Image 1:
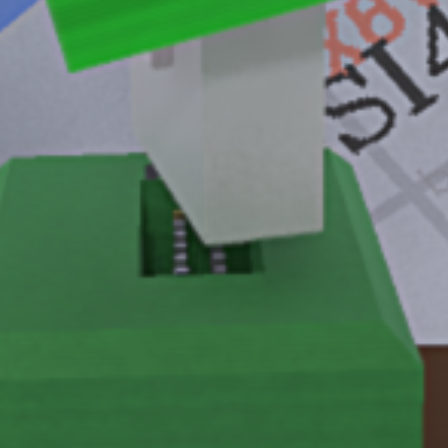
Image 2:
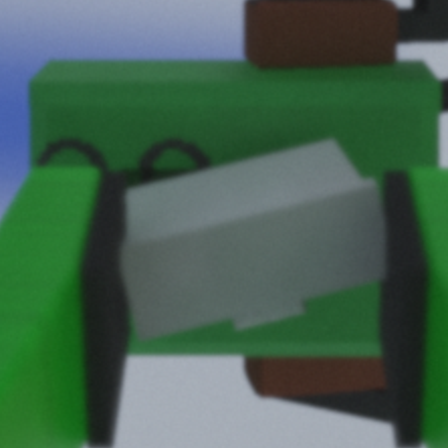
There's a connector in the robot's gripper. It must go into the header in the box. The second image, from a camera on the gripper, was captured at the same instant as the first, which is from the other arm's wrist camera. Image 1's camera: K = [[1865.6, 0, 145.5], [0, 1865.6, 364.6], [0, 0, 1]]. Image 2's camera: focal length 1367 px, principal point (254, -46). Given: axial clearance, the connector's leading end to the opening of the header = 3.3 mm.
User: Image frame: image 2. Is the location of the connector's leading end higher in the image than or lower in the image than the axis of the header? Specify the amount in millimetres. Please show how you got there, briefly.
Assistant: Leading end at (238, 200), header at (226, 207)
Gap along the axis ≈ 3.3 mm
Pushed straight in, it lands at (239, 192)
Its miss has a component of 15.6 px up in the image
Scale that way ≈ 9.89 px/mm
Offset = 15.6 / 9.89 = 1.6 mm
Answer: higher, 1.6 mm
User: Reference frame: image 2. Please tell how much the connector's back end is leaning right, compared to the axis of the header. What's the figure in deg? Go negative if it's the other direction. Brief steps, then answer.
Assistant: Leading end at (238, 200)
20 mm back along its center line: (258, 261)
If it were straight, that would be at (236, 262)
The difference has a component of 21.9 px right
At about 12.12 px/mm, that's 21.9 / 12.12 = 1.8 mm
Its back end leans asin(1.8 / 20) = 5° that way, so its leading end points left
Answer: 5
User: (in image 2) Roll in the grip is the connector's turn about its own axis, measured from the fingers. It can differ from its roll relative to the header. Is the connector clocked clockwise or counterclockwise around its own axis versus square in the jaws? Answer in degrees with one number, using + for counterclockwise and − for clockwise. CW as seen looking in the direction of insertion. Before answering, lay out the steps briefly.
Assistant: Across its leading end, its midline runs from (135, 226) to (340, 175)
Square in the fingers, that would run from (132, 203) to (343, 198)
So it's rolled about 13° counterclockwise
Answer: 13
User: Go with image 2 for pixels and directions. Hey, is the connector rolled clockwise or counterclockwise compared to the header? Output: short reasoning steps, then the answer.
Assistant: Across its leading end, its midline runs from (135, 226) to (340, 175)
Matched to the header, that would run from (132, 203) to (343, 198)
So it's rolled about 13° counterclockwise
Answer: counterclockwise
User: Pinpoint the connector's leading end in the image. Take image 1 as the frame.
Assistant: (221, 181)
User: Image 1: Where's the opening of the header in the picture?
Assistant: (198, 223)
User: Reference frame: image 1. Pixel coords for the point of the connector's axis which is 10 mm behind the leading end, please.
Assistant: (219, 35)
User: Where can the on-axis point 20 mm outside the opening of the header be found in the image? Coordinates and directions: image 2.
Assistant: (221, 269)
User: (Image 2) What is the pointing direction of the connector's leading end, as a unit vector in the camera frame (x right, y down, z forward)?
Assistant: [-0.09, -0.07, 0.99]
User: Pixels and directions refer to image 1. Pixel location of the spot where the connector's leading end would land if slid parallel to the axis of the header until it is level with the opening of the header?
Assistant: (222, 228)
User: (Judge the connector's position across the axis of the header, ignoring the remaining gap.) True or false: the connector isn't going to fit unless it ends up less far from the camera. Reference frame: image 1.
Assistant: False
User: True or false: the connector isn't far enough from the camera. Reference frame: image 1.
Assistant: True
